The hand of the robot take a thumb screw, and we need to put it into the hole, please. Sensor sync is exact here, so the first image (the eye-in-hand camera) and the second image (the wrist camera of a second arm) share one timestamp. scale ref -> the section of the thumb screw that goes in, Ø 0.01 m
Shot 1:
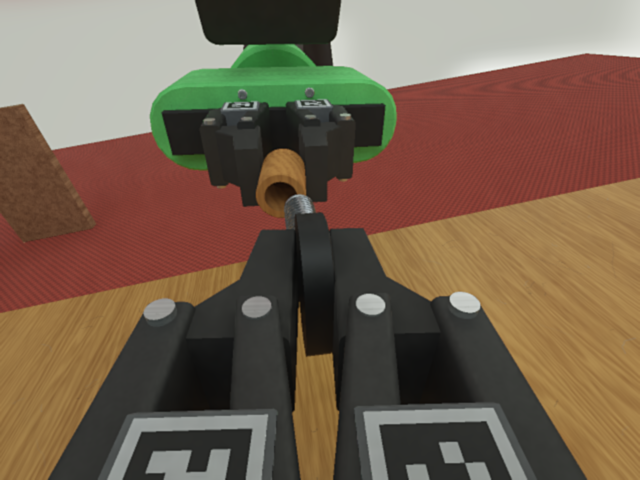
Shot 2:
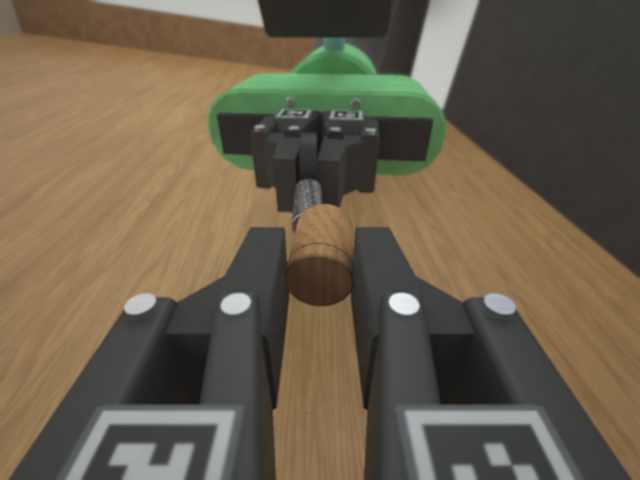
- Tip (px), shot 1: x=299, y=207
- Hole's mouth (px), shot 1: x=281, y=197
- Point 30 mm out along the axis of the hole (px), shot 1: x=275, y=250
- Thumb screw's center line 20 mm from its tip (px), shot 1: x=305, y=242
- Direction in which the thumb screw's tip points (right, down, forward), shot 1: [-0.14, -0.56, 0.82]
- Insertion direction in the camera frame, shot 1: [-0.05, -0.56, 0.83]
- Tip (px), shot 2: x=306, y=227
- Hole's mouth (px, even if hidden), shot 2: x=325, y=228
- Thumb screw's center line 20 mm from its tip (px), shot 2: x=308, y=197
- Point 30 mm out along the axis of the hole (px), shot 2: x=330, y=184
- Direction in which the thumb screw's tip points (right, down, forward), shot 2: [0.01, 0.56, -0.83]
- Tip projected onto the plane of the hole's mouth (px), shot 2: x=305, y=233
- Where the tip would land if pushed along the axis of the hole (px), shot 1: x=299, y=202
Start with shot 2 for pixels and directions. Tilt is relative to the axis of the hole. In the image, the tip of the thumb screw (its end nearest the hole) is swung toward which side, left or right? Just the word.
right
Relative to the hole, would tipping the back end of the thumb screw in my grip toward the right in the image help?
Yes
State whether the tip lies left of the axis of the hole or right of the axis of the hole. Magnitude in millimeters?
5 mm left
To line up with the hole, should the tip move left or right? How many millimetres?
5 mm right
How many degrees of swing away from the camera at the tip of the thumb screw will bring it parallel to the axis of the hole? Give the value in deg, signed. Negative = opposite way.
1
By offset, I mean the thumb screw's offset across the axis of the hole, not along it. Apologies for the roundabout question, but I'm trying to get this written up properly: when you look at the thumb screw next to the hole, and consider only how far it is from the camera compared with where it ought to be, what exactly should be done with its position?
Move it closer to the camera
